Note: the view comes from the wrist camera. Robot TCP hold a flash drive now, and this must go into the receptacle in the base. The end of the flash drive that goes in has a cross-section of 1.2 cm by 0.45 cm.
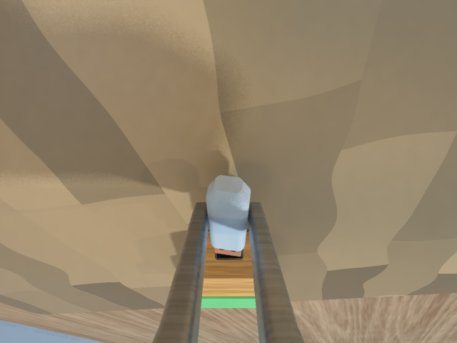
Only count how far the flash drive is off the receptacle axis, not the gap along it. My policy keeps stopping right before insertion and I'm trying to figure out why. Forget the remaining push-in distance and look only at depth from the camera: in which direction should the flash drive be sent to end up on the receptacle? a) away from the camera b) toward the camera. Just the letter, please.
a
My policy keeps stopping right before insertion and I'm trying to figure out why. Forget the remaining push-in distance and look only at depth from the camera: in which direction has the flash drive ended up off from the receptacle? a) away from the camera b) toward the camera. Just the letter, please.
b
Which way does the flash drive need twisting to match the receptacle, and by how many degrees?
Counterclockwise, 9°
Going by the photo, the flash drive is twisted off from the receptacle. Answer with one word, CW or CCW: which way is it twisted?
CW
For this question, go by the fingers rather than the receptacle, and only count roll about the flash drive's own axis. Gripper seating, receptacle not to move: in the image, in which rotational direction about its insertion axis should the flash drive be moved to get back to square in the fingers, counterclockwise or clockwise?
Counterclockwise
